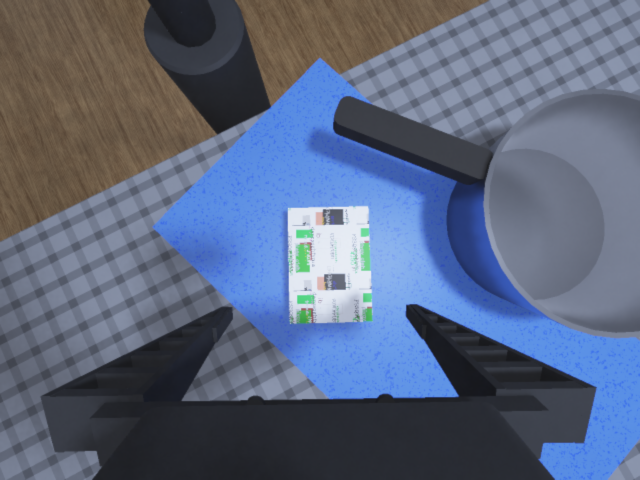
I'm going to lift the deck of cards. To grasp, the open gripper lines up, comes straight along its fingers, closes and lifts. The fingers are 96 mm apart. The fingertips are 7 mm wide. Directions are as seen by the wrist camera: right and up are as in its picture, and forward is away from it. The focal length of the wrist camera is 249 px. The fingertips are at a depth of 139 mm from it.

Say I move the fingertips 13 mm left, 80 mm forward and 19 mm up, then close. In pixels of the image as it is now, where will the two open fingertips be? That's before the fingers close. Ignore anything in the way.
(249, 264) and (359, 262)

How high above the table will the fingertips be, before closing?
8 mm

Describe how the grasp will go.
A finger hits the deck of cards on the way in.

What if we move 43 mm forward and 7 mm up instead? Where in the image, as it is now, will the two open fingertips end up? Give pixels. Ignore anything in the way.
(253, 285) and (385, 284)

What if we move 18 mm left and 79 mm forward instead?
(244, 286) and (354, 284)

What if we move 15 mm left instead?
(206, 312) and (378, 310)

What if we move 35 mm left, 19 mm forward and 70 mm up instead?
(187, 193) and (339, 192)
